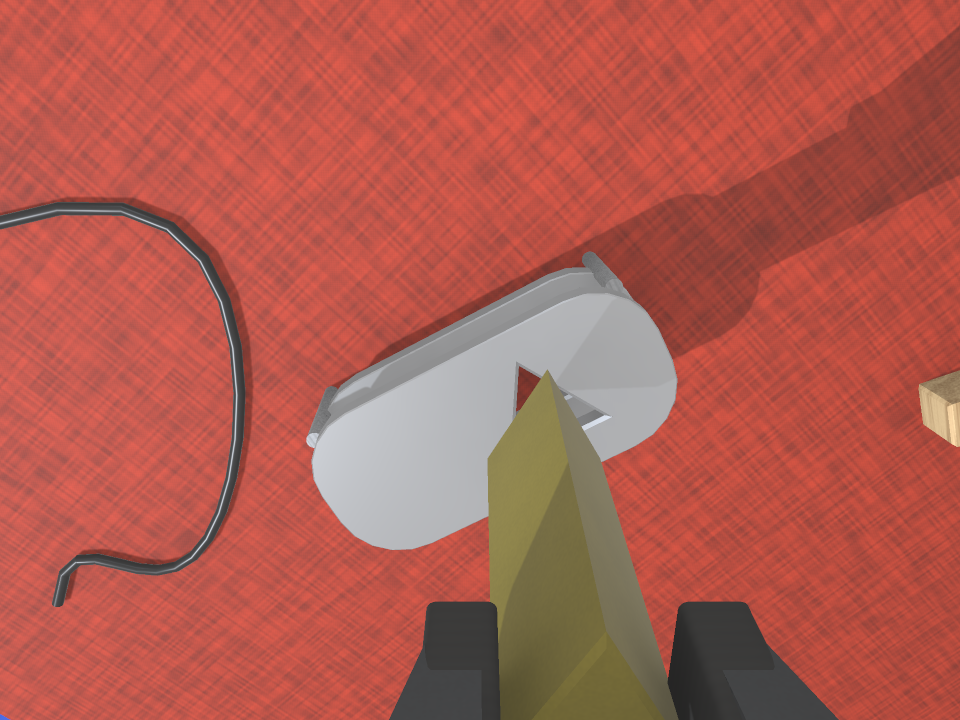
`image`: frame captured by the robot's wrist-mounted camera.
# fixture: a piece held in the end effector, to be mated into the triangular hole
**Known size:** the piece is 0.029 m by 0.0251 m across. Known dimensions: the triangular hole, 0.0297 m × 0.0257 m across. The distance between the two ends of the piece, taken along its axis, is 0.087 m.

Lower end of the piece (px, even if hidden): (544, 427)
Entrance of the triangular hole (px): (546, 416)
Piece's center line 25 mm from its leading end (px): (554, 482)
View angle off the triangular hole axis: 27°
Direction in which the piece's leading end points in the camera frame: [0.00, -0.39, 0.92]
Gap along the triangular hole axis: 20.0 mm
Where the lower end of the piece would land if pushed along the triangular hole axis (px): (534, 395)
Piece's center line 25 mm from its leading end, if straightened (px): (560, 479)
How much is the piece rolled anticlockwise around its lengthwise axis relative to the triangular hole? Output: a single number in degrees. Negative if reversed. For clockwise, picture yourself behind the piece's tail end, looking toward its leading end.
-28
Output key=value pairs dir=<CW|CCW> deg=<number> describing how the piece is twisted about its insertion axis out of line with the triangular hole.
dir=CW deg=28
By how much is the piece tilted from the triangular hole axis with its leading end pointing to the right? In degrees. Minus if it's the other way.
3
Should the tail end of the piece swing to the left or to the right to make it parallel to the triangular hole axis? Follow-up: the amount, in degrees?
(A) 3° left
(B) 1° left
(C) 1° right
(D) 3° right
D
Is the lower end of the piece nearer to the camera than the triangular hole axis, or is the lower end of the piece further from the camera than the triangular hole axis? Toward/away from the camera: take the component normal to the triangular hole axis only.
Nearer
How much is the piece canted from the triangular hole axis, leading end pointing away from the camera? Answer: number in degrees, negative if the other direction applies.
-1
